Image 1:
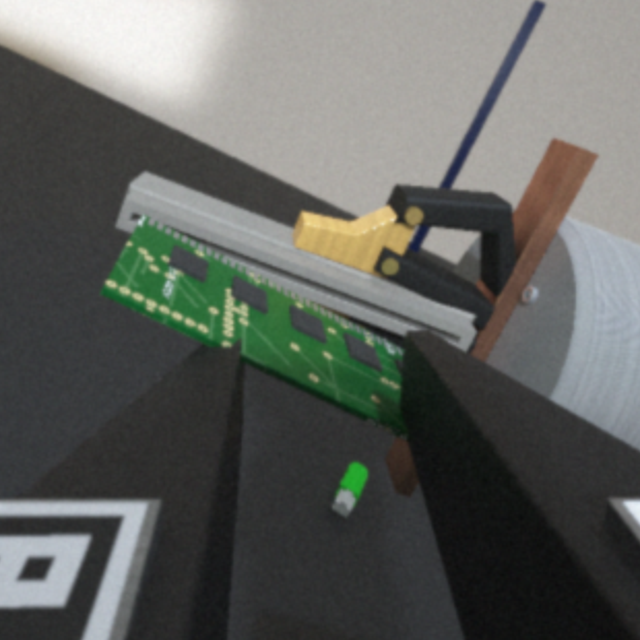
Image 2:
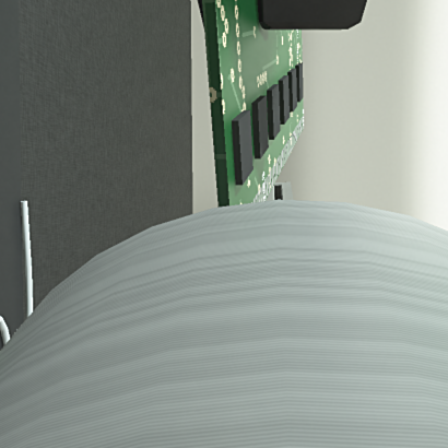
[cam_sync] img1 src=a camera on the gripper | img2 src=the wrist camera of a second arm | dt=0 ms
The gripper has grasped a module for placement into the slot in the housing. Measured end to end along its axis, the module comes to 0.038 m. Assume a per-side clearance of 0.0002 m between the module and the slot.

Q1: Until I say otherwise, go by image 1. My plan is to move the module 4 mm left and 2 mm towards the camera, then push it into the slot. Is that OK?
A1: Not yet. Swing the module's rear end 5° left, pivoting on its leading end. Turn it 9° counterclockwise, as seen from its rear end. Then make that move, and guide it straight in.

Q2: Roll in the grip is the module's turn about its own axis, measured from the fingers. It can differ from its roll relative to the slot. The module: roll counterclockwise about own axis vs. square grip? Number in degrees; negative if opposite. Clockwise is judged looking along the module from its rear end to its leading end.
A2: -30
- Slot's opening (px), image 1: (299, 280)
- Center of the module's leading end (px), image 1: (315, 307)
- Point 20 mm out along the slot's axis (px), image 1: (299, 315)
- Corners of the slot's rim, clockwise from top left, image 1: (139, 216), (455, 335), (451, 342), (137, 223)
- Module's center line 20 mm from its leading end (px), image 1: (326, 352)
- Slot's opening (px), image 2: (279, 225)
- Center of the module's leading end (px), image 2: (277, 172)
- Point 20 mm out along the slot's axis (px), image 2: (275, 135)
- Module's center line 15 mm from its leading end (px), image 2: (274, 100)
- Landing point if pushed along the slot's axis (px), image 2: (279, 230)
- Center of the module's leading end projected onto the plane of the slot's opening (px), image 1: (313, 285)
